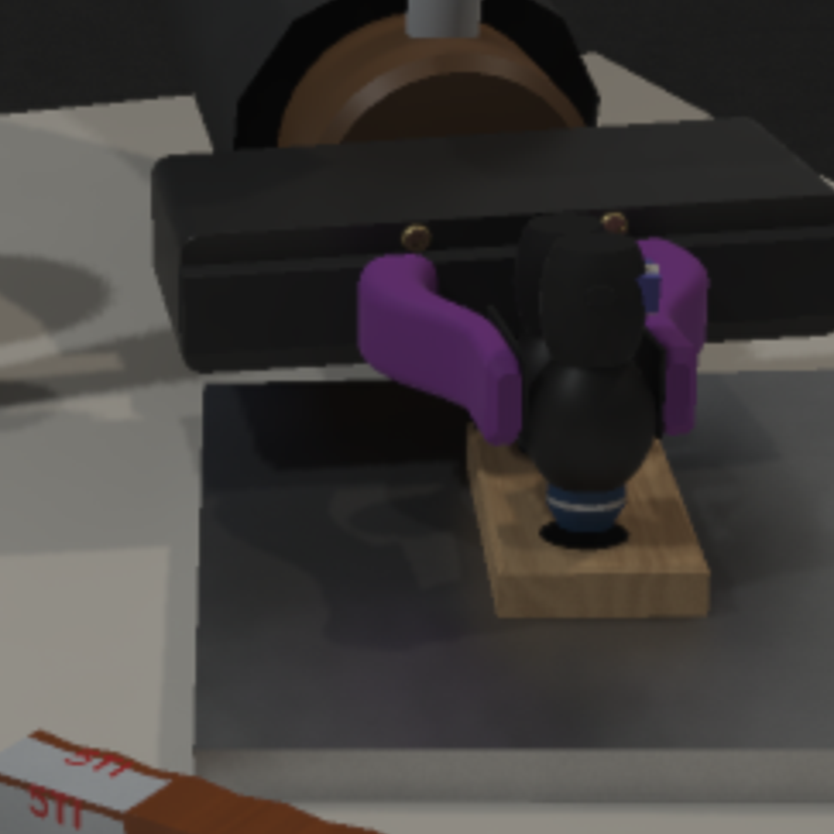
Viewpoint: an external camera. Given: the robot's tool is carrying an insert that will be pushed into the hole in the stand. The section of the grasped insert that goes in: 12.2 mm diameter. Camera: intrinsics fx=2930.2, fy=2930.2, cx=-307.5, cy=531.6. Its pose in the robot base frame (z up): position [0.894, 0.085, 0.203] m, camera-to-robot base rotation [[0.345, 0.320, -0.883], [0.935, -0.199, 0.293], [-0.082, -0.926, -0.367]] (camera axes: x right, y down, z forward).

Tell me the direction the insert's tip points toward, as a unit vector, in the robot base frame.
[0.01, -0.01, -1.00]
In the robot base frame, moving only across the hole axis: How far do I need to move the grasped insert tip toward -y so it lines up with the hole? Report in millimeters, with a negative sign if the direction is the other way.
0
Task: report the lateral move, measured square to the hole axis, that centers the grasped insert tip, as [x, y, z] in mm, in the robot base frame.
[-0.3, 0.1, 0.0]
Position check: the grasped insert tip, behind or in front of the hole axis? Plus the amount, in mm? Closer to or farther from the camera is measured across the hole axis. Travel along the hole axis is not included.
0 mm
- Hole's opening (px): [583, 533]
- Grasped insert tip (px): [584, 523]
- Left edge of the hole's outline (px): [542, 532]
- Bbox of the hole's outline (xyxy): [542, 518, 626, 549]
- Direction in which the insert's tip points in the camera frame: [0.07, 0.93, 0.35]
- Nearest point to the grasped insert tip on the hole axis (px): [584, 522]
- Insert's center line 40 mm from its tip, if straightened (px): [592, 285]
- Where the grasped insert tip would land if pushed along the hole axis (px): [584, 534]
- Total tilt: 1°
